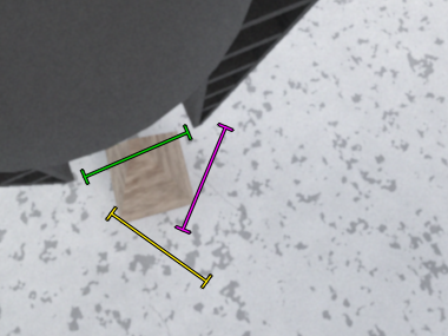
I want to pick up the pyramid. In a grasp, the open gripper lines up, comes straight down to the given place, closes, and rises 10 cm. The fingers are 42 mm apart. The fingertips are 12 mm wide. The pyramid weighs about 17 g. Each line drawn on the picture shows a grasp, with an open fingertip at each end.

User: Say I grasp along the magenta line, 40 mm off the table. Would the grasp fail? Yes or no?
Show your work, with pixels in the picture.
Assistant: Open fingertips: (182, 229) and (225, 127)
Way in: clear.
Between the pads: nothing. They close 9 mm to the side of it.
Answer: Yes
